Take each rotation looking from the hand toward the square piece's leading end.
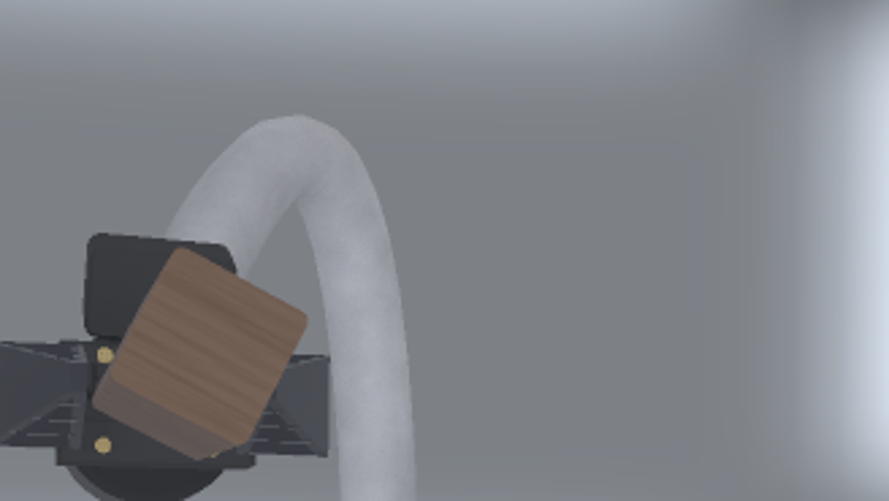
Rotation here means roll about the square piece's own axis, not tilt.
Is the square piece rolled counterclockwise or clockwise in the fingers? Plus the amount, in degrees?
26 deg counterclockwise
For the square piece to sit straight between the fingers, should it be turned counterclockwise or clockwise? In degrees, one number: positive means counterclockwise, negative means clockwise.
-26
